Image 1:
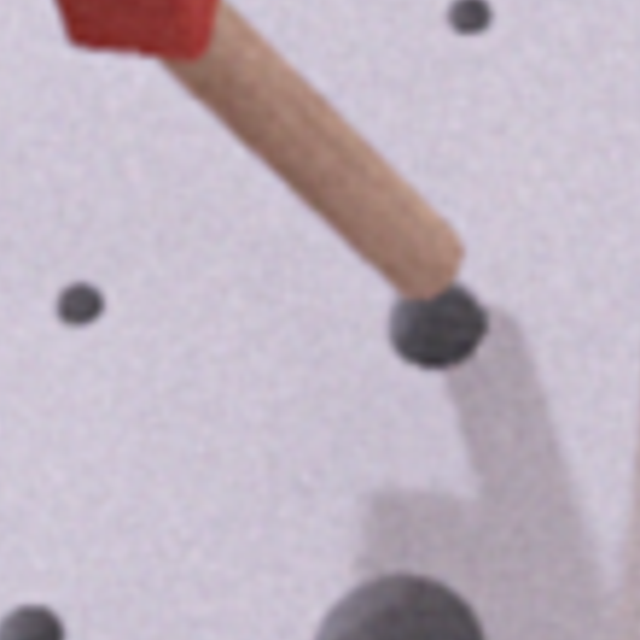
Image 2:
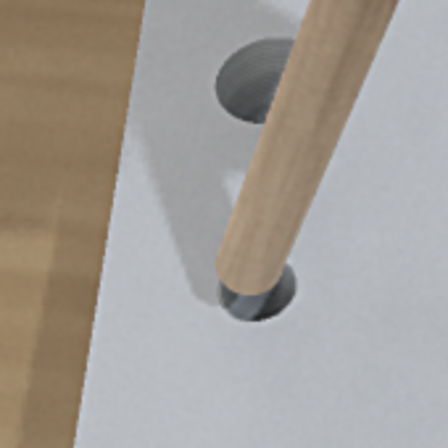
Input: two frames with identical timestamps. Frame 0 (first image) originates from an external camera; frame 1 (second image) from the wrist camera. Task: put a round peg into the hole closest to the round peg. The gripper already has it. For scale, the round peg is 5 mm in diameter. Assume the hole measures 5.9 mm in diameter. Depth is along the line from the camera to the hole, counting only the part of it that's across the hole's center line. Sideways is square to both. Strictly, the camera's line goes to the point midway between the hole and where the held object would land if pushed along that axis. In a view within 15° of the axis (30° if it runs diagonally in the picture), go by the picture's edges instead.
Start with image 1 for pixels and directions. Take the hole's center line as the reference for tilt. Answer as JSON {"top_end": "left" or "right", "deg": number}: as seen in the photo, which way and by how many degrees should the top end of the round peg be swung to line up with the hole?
{"top_end": "right", "deg": 19}

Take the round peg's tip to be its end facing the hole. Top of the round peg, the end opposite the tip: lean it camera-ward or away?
Camera-ward

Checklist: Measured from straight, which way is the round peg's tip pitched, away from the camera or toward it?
The tip is pitched 8° toward the camera.

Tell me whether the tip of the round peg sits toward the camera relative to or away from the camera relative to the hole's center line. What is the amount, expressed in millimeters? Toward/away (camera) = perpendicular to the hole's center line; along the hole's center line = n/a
1 mm away

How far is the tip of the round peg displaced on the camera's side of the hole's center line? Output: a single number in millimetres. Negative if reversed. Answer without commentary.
-1

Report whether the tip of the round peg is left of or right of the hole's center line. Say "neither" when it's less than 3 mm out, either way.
neither

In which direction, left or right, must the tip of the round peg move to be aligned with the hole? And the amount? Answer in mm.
0 mm
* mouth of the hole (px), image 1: [435, 323]
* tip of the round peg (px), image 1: [425, 261]
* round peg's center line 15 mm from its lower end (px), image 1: [302, 139]
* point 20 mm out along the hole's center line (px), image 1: [395, 167]
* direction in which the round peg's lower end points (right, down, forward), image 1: [0.27, 0.40, 0.88]
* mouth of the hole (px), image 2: [258, 285]
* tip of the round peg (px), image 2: [248, 265]
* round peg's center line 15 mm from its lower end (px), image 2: [294, 149]
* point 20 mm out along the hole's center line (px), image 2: [215, 130]
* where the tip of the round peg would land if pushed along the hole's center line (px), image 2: [259, 302]
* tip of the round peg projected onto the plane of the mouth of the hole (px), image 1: [435, 301]
